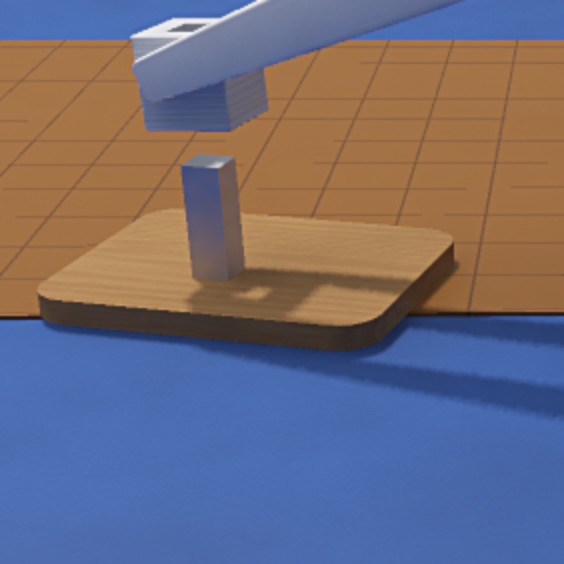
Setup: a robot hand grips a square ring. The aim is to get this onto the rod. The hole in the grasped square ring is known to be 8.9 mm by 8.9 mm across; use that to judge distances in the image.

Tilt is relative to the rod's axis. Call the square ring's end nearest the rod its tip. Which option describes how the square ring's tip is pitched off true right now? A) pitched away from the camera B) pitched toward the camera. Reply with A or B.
B
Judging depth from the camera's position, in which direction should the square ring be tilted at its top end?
Toward the camera's position
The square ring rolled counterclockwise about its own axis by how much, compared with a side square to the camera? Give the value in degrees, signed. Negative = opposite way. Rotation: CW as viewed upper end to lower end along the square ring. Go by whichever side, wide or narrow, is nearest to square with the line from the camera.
-28
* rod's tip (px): [208, 161]
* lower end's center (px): [208, 120]
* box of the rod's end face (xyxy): [180, 154, 235, 168]
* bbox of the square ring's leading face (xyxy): [143, 109, 270, 132]
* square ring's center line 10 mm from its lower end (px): [201, 69]
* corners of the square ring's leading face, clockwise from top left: [143, 131], [186, 109], [270, 109], [230, 132]
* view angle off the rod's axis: 73 deg
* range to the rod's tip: 38.8 cm
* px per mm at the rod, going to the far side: 1.5
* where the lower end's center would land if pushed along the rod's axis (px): [212, 160]
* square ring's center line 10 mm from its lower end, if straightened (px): [203, 70]
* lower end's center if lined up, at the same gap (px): [203, 120]
